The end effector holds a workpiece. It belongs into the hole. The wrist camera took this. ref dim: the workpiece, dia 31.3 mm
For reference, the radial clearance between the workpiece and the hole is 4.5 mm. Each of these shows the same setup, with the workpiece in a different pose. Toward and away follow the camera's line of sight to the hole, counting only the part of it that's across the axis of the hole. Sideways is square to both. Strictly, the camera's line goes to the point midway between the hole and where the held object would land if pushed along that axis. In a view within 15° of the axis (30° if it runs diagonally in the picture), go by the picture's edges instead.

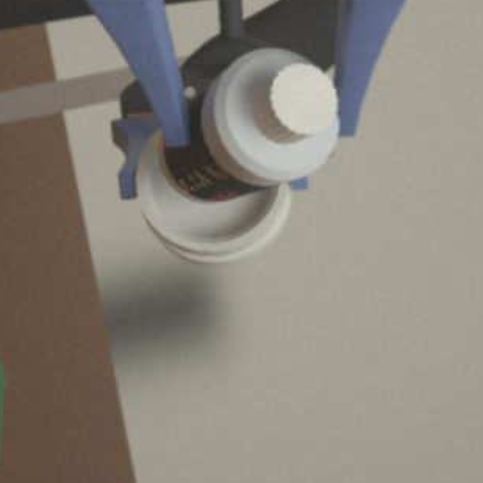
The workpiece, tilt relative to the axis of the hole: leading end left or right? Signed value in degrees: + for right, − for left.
-18.6
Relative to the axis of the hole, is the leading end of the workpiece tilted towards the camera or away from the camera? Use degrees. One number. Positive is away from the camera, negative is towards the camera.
15.7
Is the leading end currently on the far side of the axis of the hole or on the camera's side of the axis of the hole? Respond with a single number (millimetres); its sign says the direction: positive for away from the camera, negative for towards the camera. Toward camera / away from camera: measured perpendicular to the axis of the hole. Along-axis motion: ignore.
3.7
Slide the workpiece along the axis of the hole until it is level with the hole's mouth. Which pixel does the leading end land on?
(210, 164)

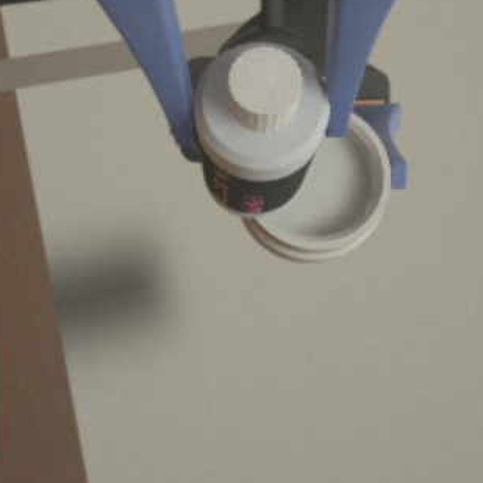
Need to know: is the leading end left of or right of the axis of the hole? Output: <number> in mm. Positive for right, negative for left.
-19.4
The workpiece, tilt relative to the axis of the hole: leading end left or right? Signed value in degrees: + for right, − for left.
0.0
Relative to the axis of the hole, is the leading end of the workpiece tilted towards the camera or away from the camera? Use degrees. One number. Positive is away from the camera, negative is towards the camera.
0.0
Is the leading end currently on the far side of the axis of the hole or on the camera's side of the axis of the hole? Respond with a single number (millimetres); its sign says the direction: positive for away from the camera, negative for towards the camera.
-6.8
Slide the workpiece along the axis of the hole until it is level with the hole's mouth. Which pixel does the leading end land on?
(252, 174)

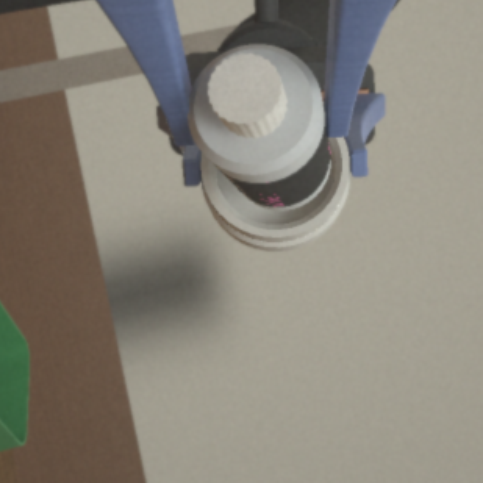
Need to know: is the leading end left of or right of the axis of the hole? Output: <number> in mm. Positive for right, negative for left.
2.0
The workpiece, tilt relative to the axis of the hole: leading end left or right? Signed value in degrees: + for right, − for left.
6.1
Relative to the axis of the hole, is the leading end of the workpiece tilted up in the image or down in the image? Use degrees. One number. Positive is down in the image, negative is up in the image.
-2.9
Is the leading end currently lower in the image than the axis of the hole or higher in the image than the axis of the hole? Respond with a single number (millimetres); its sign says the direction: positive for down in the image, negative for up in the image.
2.5
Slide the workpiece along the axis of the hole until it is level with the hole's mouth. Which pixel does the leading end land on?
(281, 170)

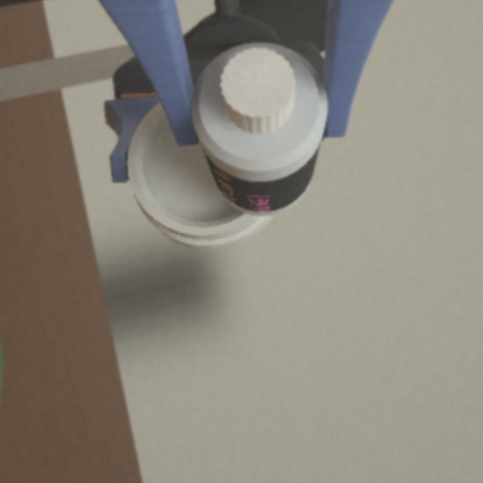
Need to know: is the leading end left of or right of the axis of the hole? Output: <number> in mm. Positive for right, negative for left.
17.1
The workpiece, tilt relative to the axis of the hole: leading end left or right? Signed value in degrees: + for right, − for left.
-0.5
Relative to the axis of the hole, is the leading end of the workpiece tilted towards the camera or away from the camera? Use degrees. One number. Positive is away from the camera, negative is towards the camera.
0.6
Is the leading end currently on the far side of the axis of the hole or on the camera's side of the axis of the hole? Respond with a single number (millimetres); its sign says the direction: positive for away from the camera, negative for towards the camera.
-8.8
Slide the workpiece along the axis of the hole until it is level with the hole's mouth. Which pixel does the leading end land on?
(263, 169)

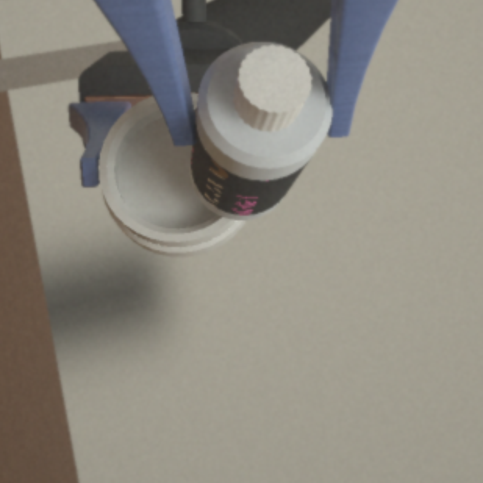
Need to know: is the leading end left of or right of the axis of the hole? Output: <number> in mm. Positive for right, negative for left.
19.0
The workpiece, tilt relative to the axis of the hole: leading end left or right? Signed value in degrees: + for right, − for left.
-4.8
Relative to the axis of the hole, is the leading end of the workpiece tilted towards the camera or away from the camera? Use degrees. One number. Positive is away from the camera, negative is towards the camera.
-0.2
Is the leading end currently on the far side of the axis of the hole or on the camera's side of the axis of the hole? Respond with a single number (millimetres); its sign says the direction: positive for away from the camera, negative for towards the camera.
-5.6
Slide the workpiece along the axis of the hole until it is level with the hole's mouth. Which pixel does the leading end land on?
(240, 174)

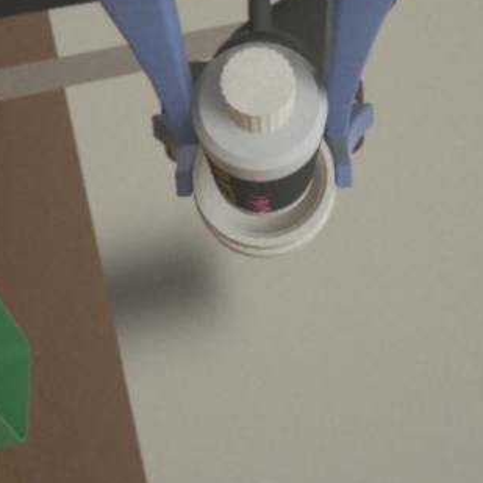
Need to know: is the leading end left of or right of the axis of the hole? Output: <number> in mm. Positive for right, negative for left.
0.6
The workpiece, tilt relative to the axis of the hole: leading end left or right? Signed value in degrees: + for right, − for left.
-0.6
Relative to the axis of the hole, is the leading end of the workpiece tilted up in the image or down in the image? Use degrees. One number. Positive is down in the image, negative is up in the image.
0.3
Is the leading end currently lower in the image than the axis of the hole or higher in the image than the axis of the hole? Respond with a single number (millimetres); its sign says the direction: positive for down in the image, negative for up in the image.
3.5
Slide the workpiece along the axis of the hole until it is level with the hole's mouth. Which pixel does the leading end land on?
(265, 184)

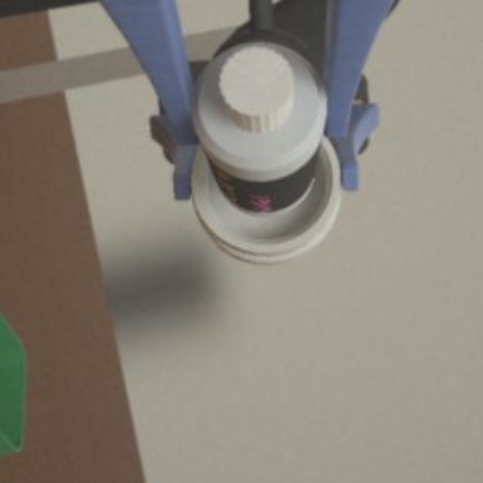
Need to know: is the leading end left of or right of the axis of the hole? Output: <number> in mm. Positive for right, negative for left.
0.0
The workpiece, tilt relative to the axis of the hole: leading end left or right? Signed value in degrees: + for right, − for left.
0.0
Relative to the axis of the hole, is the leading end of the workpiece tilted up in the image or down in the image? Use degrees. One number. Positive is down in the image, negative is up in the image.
0.0
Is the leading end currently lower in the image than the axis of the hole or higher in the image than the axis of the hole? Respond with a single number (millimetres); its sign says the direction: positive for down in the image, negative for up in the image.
0.0
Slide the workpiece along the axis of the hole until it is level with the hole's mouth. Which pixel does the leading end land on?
(265, 177)

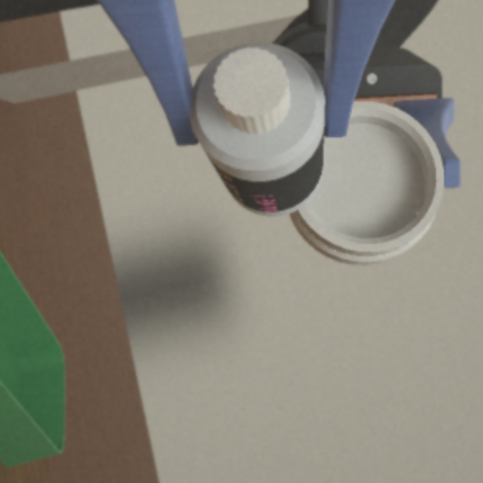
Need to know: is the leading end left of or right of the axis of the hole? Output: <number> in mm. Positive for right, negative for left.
-29.5
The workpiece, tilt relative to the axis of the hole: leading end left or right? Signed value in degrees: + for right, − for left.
2.3
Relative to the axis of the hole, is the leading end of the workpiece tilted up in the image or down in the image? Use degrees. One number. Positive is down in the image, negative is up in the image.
-0.2
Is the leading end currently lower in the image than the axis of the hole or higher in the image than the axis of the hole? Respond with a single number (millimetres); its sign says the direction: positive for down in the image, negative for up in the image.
-1.2
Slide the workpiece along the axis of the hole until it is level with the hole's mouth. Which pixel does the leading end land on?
(273, 170)
